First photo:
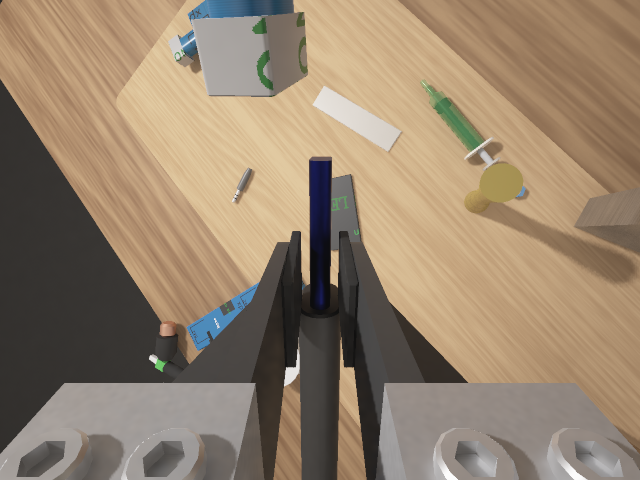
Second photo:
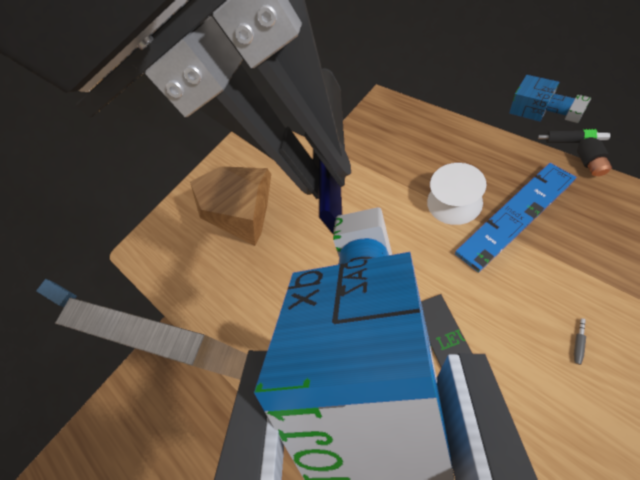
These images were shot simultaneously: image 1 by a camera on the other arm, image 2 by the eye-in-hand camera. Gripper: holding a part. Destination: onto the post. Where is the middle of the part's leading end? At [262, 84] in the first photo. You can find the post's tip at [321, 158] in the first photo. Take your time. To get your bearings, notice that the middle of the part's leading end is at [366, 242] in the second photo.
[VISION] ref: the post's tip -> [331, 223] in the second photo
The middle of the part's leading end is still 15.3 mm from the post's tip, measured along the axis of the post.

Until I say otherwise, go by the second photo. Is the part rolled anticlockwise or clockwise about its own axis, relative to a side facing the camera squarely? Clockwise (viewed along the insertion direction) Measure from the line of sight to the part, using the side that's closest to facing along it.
Anticlockwise
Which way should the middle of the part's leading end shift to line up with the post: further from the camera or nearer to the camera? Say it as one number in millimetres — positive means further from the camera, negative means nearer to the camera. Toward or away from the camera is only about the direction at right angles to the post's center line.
5.2
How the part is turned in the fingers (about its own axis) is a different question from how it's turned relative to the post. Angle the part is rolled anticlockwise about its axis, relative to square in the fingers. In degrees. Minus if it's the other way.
17
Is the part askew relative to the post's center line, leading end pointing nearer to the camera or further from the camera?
Further
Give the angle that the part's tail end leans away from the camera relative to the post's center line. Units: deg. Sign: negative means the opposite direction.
-16
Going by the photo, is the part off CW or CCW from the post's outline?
It's off 13° CW.
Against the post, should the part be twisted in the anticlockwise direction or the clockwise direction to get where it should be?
anticlockwise
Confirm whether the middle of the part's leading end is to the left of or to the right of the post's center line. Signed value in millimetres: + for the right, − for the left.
11.6
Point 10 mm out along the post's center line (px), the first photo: [321, 111]
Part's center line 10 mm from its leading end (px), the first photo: [255, 30]
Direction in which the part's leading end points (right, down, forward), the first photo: [0.04, 0.82, 0.57]
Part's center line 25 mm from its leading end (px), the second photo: [365, 290]
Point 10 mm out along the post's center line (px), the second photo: [331, 243]
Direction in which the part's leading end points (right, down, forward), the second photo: [0.12, -0.51, 0.85]
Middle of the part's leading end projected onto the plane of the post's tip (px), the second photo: [362, 210]
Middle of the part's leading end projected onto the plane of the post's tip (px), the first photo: [265, 158]
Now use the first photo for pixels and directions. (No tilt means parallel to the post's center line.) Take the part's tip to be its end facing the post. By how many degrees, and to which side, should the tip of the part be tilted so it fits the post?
4° to the left
